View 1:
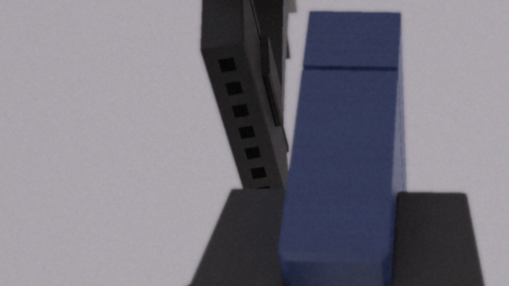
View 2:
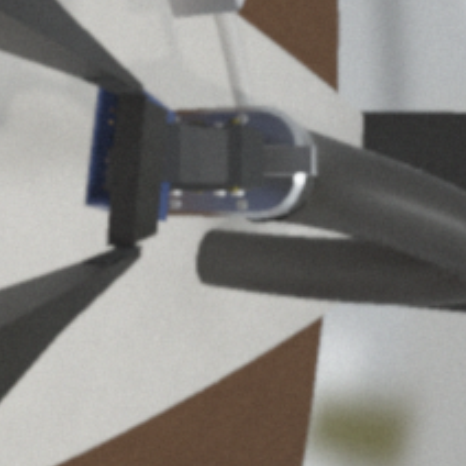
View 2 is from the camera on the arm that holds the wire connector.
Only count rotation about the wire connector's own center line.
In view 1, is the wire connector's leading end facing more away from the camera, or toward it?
toward
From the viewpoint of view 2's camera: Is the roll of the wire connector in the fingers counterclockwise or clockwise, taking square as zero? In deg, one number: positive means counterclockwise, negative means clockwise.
-4.5
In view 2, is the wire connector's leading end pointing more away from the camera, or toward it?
away
